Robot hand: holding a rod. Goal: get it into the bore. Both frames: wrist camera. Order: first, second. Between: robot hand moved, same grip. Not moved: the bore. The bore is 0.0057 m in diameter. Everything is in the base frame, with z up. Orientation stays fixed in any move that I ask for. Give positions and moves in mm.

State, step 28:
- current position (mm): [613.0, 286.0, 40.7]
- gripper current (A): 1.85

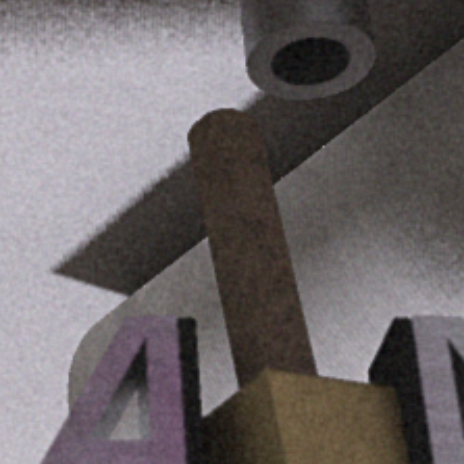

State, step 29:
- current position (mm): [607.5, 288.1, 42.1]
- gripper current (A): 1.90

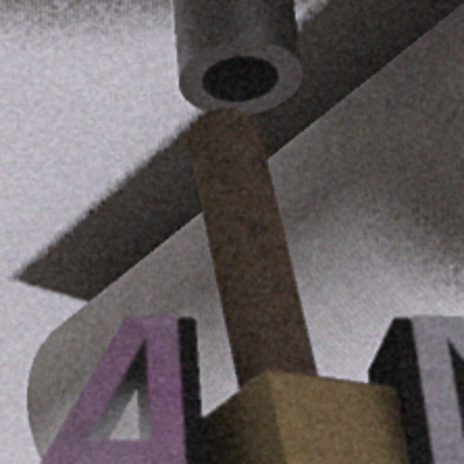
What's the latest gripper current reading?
1.90 A
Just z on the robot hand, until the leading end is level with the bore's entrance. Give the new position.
[607.5, 288.1, 37.2]
